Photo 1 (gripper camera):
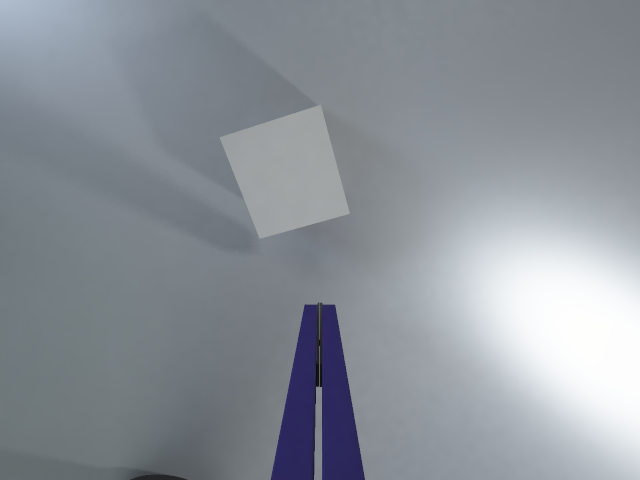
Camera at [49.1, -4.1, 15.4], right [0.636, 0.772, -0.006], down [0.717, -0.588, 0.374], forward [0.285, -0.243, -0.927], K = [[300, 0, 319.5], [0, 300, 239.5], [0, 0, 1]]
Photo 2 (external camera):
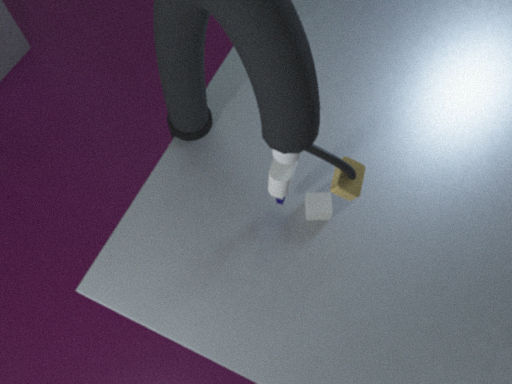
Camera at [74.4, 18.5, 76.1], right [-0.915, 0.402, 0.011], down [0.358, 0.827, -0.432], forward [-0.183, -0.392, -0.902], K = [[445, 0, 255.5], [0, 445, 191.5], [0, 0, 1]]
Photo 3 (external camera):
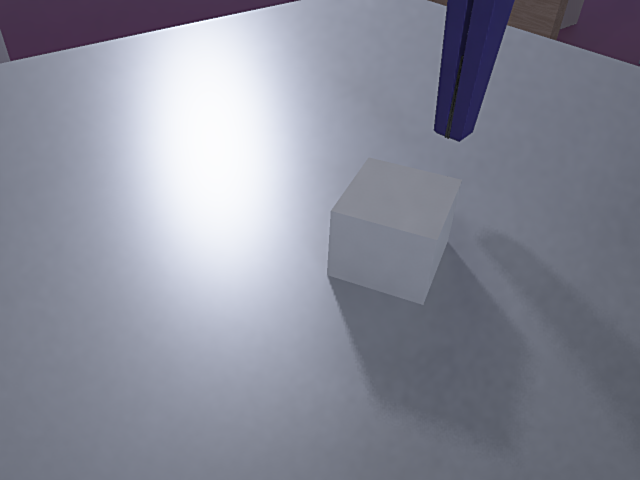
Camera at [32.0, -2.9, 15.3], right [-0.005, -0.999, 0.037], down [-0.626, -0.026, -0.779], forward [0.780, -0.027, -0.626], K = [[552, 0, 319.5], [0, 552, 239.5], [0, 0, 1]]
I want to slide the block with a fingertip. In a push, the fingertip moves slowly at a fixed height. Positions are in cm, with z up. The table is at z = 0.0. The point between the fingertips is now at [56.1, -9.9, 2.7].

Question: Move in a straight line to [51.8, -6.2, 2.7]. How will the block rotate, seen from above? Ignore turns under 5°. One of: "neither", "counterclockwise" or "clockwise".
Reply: counterclockwise

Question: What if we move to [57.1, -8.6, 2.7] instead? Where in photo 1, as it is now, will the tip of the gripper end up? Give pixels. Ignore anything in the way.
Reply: [353, 312]

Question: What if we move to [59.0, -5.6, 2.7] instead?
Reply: [425, 305]

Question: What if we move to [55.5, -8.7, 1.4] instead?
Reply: [332, 278]

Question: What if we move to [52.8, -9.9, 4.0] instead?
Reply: [271, 281]

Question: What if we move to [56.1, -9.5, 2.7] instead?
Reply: [326, 308]

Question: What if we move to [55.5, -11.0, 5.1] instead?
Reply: [292, 350]
